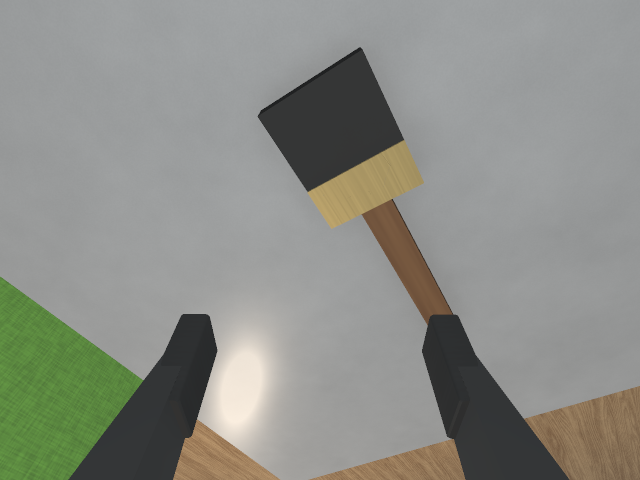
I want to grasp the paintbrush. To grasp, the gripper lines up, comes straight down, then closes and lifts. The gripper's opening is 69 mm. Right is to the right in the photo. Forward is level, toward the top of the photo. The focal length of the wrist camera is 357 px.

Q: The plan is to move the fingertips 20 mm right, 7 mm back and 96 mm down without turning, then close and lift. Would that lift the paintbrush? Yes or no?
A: Yes

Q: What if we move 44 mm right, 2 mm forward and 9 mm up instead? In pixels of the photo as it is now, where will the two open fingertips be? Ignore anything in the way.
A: (349, 350) and (577, 351)

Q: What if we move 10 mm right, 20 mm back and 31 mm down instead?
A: (262, 311) and (422, 311)

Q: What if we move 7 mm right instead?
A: (236, 333) and (447, 333)

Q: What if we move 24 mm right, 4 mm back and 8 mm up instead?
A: (284, 362) and (505, 362)

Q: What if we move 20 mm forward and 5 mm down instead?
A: (208, 275) and (431, 275)

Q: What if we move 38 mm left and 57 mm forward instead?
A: (20, 169) and (306, 170)

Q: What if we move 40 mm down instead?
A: (237, 261) and (402, 261)
